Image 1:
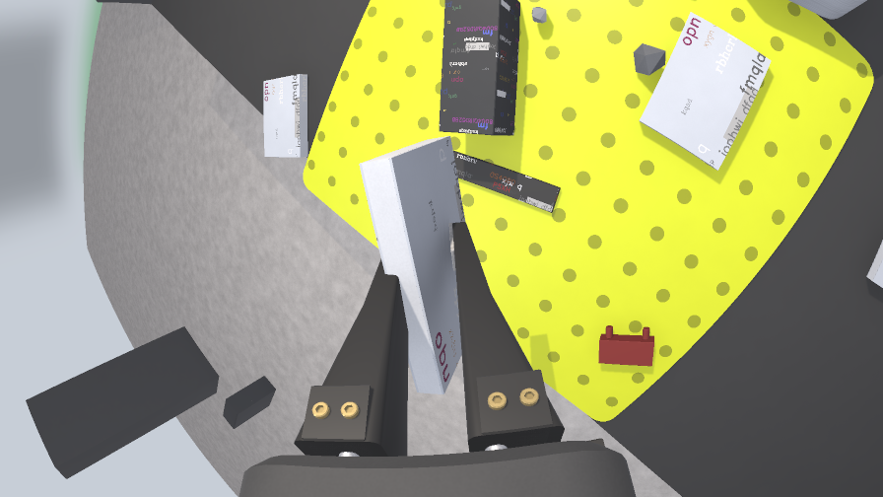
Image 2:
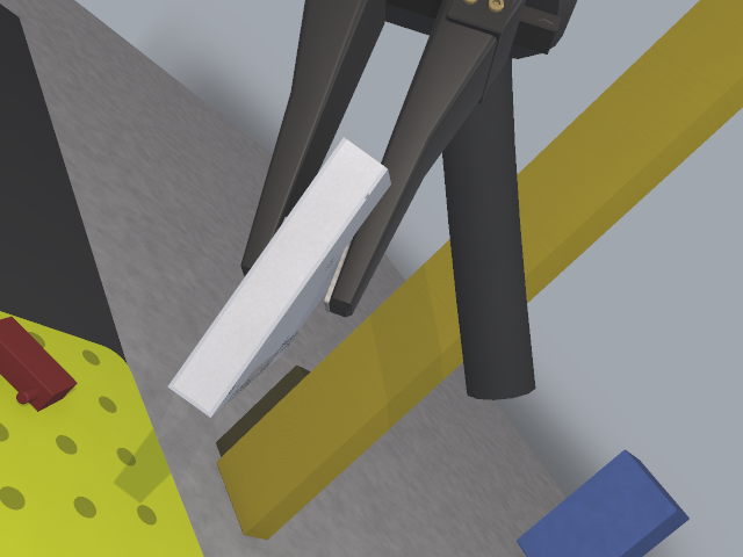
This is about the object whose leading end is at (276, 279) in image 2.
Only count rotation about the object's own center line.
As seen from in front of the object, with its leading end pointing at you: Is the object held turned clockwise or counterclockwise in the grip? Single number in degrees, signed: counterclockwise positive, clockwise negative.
-16.6
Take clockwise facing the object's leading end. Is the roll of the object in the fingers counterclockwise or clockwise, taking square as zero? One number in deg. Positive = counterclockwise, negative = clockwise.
-16.6
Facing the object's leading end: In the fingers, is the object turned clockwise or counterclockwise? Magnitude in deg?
16.6° clockwise
